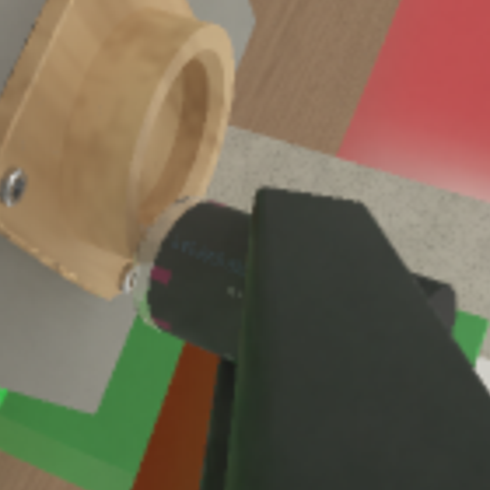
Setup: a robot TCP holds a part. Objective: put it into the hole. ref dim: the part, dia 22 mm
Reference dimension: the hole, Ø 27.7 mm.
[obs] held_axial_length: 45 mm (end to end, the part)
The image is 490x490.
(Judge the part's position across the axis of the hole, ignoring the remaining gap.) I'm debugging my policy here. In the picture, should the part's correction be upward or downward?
Upward
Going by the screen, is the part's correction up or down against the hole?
The correction is up on the screen.
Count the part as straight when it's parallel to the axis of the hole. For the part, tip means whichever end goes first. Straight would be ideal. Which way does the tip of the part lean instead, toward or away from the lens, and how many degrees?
Away from the lens, 14°
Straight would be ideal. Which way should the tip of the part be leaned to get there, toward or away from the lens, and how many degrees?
Toward the lens, 14°
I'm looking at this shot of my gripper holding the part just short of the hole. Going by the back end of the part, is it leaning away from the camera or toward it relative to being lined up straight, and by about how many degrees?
Toward the camera, 14°
